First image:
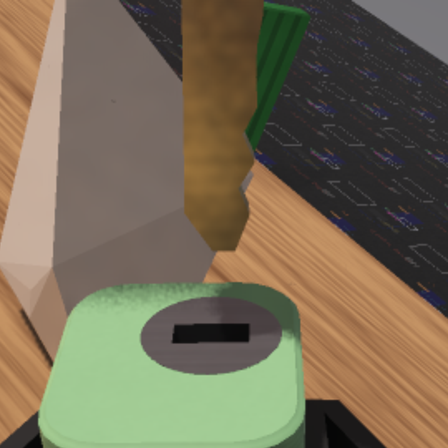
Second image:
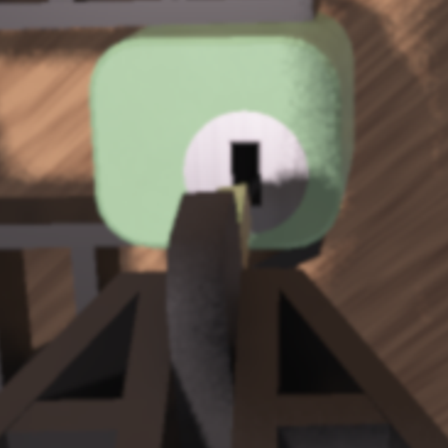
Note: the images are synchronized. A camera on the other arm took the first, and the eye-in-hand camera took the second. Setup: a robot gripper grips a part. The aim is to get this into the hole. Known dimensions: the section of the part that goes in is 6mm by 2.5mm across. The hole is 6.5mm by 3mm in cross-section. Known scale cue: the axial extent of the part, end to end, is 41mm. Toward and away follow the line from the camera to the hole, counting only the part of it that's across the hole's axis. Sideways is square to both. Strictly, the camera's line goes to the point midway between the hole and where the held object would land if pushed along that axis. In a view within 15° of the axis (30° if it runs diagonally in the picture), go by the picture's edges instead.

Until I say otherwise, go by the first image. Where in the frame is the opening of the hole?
[211, 333]

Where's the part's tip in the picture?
[223, 244]

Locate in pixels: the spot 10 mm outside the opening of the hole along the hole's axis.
[205, 225]

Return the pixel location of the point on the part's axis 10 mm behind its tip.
[225, 116]

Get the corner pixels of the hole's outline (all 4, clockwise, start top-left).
[174, 324], [249, 323], [249, 342], [171, 343]

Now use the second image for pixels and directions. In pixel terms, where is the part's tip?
[235, 208]

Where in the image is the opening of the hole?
[246, 173]

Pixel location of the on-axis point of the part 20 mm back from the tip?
[223, 285]

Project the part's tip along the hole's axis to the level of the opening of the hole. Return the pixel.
[247, 187]

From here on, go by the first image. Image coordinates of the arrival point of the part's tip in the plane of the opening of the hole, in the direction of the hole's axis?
[227, 333]

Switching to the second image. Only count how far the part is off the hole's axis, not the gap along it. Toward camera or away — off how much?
1.2 mm away from the camera.

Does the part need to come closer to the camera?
Yes.

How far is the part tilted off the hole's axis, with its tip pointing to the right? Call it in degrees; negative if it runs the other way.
-5

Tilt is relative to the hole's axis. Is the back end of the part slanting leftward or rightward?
It slants rightward.

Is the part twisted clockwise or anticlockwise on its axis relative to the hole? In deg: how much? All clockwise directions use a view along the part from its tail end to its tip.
anticlockwise, 2 degrees

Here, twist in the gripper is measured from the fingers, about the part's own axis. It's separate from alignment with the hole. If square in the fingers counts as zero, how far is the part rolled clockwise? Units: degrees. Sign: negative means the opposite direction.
-3
